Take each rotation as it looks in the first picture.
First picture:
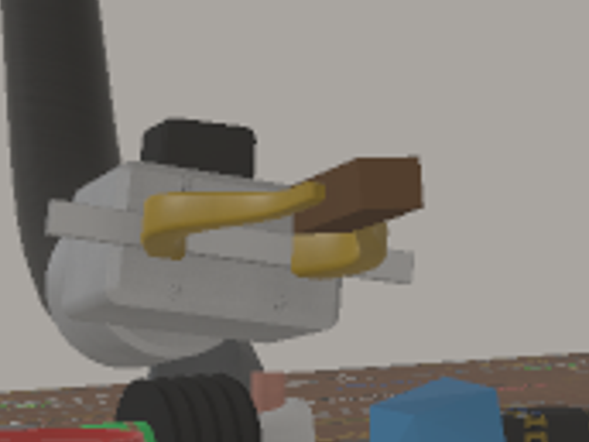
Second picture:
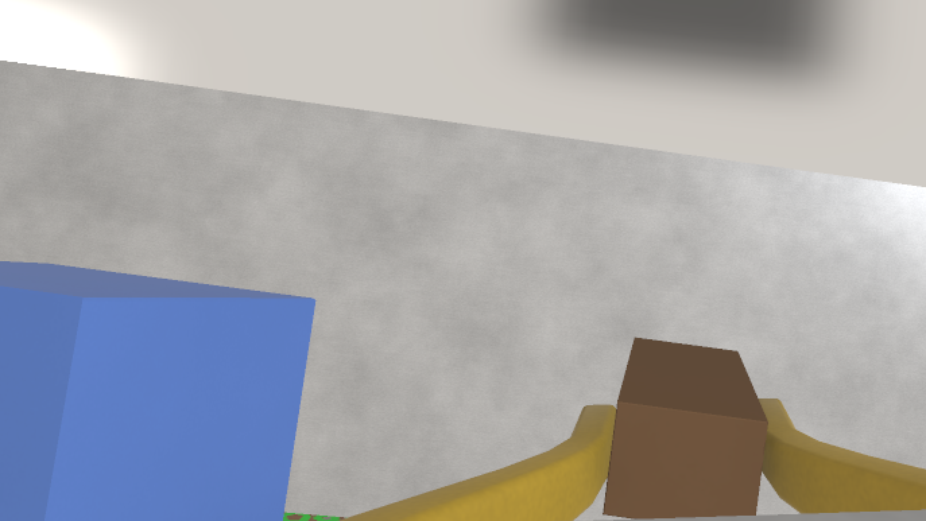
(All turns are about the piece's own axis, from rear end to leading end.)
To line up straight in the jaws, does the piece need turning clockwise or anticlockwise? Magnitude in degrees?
Clockwise, 10°

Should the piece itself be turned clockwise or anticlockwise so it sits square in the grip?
Clockwise
